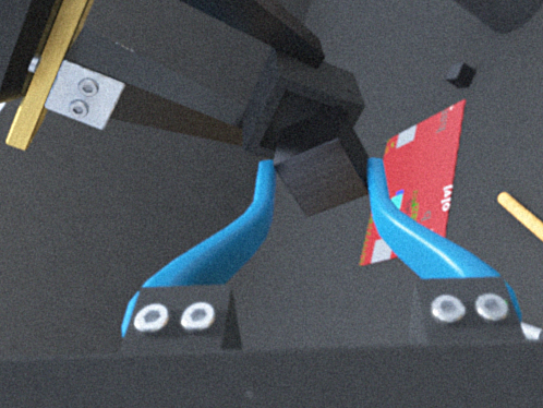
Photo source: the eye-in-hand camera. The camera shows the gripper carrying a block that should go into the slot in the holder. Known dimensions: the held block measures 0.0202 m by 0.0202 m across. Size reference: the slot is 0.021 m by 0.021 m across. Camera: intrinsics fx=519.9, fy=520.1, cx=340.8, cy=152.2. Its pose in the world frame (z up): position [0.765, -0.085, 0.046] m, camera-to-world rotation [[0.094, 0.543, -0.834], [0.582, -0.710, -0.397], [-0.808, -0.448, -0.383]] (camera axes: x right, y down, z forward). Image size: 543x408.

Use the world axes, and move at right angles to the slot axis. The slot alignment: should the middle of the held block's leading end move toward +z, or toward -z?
+z
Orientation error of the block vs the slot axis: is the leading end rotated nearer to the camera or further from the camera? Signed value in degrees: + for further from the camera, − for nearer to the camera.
5
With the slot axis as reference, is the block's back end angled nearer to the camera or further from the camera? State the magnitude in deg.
5 degrees nearer
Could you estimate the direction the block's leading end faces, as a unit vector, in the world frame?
[-0.99, 0.05, -0.10]
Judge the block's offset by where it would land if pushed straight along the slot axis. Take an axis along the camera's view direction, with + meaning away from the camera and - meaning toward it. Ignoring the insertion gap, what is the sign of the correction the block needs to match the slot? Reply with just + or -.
-
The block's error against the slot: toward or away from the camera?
Away
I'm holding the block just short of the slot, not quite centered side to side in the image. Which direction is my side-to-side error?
Rightward.
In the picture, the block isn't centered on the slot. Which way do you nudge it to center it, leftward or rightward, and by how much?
Leftward, 5.8 mm
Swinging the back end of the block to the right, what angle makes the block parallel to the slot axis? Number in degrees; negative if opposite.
9
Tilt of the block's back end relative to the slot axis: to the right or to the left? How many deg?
9 degrees left
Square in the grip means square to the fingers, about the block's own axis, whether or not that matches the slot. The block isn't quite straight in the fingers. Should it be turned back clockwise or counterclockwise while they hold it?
It should be turned back clockwise, 26 degrees.
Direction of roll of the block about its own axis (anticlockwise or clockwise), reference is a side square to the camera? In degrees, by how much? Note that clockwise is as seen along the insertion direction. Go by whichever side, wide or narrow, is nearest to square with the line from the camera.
31 degrees anticlockwise
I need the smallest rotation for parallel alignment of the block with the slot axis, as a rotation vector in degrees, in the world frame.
[0, 10, 3]
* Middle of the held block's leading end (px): [325, 142]
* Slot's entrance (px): [303, 129]
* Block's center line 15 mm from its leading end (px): [323, 169]
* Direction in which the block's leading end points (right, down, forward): [0.01, -0.53, 0.85]
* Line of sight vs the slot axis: 33 degrees
